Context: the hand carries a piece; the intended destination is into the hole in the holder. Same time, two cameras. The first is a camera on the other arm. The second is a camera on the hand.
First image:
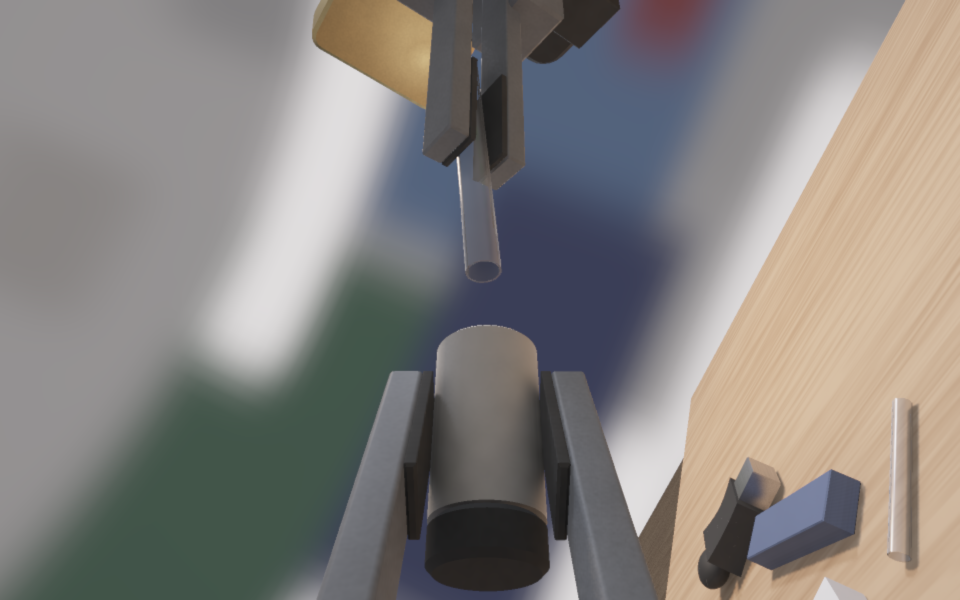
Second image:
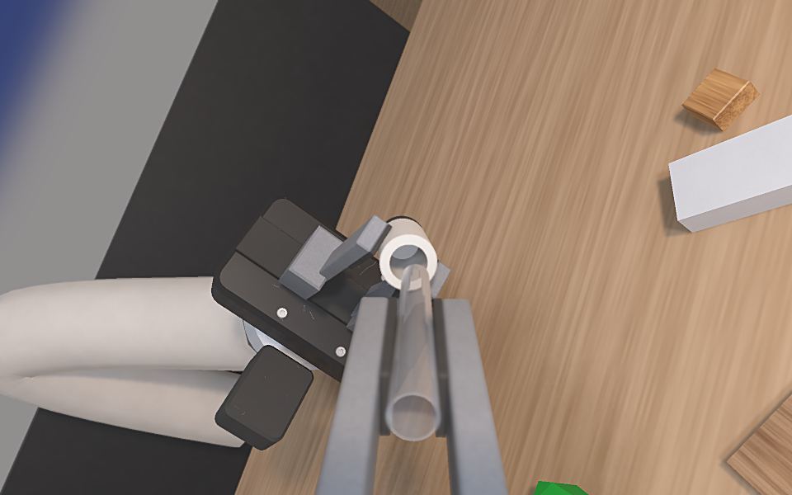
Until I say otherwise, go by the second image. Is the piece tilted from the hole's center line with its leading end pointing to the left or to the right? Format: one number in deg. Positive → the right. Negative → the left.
5.3
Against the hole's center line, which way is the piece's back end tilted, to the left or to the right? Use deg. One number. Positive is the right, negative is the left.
-5.3
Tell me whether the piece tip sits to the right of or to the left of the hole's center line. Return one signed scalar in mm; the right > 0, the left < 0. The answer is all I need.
0
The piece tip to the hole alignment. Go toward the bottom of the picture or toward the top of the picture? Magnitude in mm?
down, 1 mm
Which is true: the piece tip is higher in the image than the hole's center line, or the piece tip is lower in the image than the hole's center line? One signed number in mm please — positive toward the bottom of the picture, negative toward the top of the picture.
-1
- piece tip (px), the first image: (483, 271)
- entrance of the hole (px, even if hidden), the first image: (486, 354)
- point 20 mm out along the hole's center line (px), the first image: (486, 272)
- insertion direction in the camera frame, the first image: [-0.01, 0.77, -0.64]
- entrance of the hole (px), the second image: (408, 263)
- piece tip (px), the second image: (415, 277)
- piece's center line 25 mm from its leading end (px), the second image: (415, 307)
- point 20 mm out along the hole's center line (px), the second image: (414, 281)
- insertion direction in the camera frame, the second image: [-0.05, -0.22, 0.98]
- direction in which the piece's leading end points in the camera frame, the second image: [0.04, -0.21, 0.98]
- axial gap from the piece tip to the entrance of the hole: 22 mm
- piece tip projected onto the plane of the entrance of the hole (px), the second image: (409, 258)
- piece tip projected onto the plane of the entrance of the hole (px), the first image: (483, 358)
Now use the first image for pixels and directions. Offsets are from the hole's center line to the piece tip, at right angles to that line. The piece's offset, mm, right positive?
-1 mm
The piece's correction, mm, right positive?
1 mm
